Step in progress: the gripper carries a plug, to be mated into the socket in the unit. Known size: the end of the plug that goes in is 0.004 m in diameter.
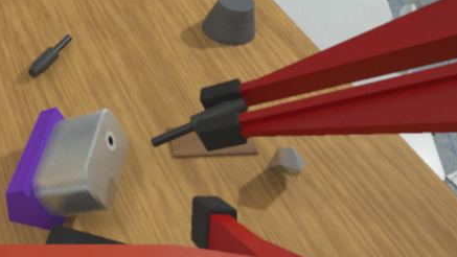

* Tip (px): [152, 143]
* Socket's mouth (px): [110, 140]
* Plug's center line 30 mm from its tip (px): [223, 113]
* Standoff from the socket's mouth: 17 mm
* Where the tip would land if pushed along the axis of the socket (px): [115, 151]

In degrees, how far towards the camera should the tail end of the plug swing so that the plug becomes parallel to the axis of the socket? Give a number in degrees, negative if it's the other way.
10

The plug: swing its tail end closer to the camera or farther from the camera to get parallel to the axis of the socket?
Closer

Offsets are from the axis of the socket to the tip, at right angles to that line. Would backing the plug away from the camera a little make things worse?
Yes

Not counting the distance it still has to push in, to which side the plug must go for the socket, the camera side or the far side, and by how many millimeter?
To the camera side, 2 mm.

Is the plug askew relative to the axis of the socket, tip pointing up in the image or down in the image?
Down

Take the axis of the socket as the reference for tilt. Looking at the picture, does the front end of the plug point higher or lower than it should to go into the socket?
lower
